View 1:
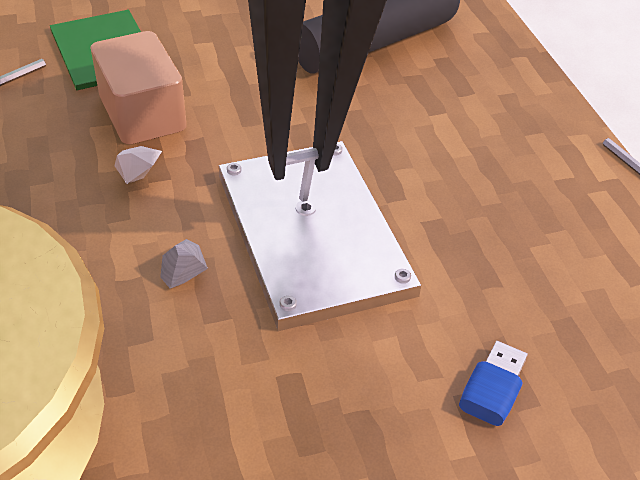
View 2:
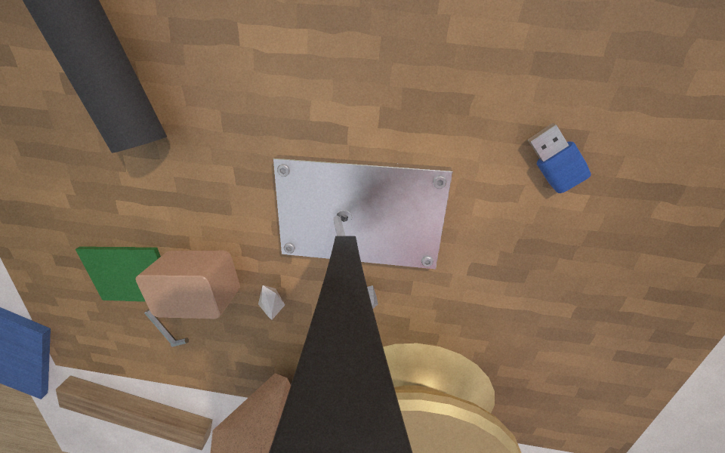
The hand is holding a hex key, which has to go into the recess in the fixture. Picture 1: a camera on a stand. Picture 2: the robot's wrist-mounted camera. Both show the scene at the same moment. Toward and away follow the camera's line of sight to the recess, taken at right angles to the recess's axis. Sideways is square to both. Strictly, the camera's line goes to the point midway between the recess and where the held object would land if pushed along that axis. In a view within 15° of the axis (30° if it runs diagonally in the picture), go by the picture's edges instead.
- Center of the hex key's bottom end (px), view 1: (303, 197)
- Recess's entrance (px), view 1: (305, 206)
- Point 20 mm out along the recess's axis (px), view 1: (307, 170)
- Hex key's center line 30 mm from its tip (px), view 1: (310, 158)
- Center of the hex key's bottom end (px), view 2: (336, 218)
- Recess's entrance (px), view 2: (343, 217)
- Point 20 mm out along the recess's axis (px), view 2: (337, 236)
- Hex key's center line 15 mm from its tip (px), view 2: (340, 233)
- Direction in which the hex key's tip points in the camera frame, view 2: [-0.18, -0.48, 0.86]
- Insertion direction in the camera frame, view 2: [0.12, -0.46, 0.88]
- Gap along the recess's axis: 2.0 mm
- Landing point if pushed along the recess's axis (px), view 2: (337, 217)
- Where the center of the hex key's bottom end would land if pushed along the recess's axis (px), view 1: (303, 201)
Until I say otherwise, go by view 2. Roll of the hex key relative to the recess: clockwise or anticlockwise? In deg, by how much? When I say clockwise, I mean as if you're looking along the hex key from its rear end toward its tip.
Can't tell exactly from this view: somewhere between 10.0 degrees clockwise and 19.0 degrees anticlockwise. A closer look or another angle would help.
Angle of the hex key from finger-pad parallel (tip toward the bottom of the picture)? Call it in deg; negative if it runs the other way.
-1.2
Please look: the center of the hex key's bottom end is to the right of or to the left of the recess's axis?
Left
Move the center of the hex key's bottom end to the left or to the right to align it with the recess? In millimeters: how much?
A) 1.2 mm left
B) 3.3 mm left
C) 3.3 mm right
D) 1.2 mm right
C
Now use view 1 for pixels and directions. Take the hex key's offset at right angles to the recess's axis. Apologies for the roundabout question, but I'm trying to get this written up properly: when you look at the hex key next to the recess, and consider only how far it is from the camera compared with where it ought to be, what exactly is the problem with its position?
It's too far from the camera
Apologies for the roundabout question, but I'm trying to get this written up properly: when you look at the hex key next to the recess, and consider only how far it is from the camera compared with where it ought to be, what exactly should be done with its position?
Move it closer to the camera
